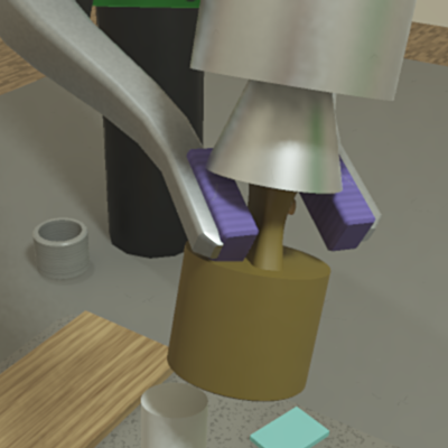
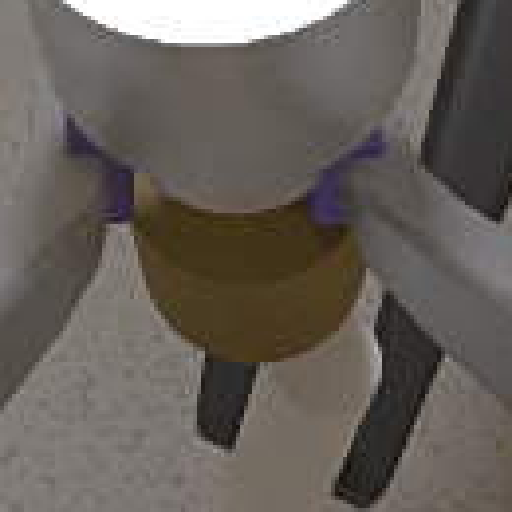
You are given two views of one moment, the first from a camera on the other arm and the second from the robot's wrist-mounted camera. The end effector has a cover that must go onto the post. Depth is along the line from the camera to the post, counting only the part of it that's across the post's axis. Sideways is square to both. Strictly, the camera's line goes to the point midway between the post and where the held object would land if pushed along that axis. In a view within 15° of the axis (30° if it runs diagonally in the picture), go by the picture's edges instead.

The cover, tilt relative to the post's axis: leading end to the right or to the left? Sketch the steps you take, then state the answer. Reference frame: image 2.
Leading end at [252, 243]
30 mm back along its center line: [237, 104]
If it were straight, that would be at [293, 88]
The difference has a component of 47.4 px to the left
At about 11.55 px/mm, that's 47.4 / 11.55 = 4.1 mm
Its rear end leans asin(4.1 / 30) = 8° that way, so its leading end points to the right
So: right
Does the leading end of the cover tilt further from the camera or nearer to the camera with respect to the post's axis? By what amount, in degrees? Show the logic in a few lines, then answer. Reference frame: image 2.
Leading end at [252, 243]
30 mm back along its center line: [237, 104]
If it were straight, that would be at [293, 88]
The difference has a component of 32.1 px nearer to the camera
At about 10.08 px/mm, that's 32.1 / 10.08 = 3.2 mm
Its rear end leans asin(3.2 / 30) = 6° that way, so its leading end points further from the camera
So: further, 6°
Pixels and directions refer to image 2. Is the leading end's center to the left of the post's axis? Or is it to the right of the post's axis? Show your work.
Leading end at [252, 243], post at [324, 354]
Gap along the axis ≈ 8.4 mm
Pushed straight on, it lands at [243, 279]
Its miss has a component of 100.3 px to the left
Scale that way ≈ 9.95 px/mm
Offset = 100.3 / 9.95 = 10.1 mm
So: left
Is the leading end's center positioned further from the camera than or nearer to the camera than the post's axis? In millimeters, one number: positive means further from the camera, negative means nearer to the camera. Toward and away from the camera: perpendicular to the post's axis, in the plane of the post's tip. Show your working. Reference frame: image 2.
Image 2: leading end at [252, 243], post at [324, 354]
Image 1: leading end at [235, 370], post at [174, 399]
Let g be the gap along the axis, d the offset away from image 2's camera, and s the offset to the right in image 2
s ≈ -10.1 mm
In image 2 it looks 6.3 mm out along the axis: 0.4 g + 0.91 d + 0.07 s = 6.3
In image 1 it looks 5.0 mm out along the axis: 0.85 g - 0.53 d = 5.0
Solving: g = 8.4 mm, d = 4.0 mm
So: +4.0
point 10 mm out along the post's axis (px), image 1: [175, 348]
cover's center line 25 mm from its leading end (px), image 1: [263, 224]
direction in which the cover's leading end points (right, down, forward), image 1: [-0.15, 0.95, 0.27]
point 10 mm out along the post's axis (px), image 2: [339, 313]
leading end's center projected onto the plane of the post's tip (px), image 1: [233, 413]
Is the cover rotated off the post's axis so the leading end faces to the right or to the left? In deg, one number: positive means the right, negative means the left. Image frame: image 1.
-8
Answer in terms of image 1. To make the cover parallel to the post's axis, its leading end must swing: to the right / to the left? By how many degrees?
right, 8°
